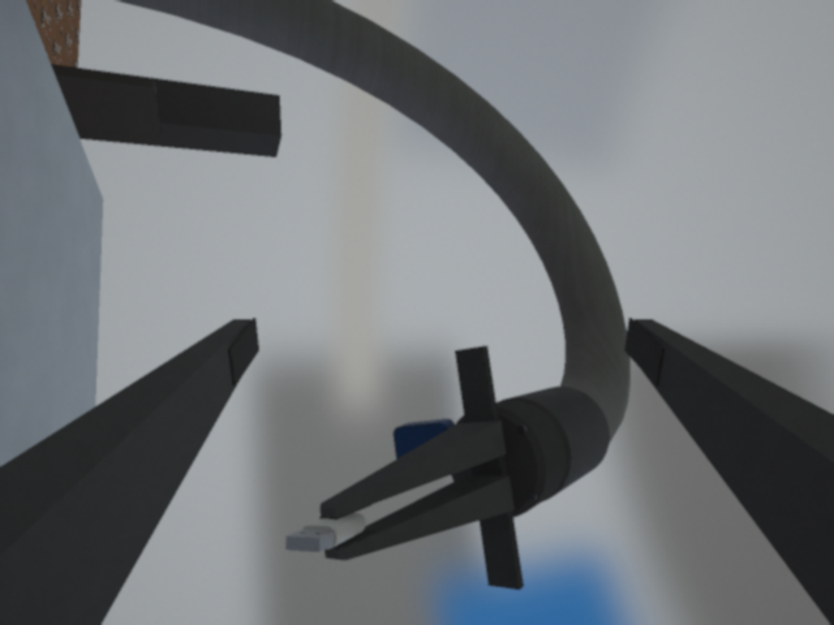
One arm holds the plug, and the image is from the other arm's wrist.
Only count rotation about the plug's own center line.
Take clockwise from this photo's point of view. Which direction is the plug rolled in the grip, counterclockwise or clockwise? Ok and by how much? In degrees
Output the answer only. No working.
6° clockwise
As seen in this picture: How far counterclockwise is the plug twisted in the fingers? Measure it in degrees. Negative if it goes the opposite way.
-6
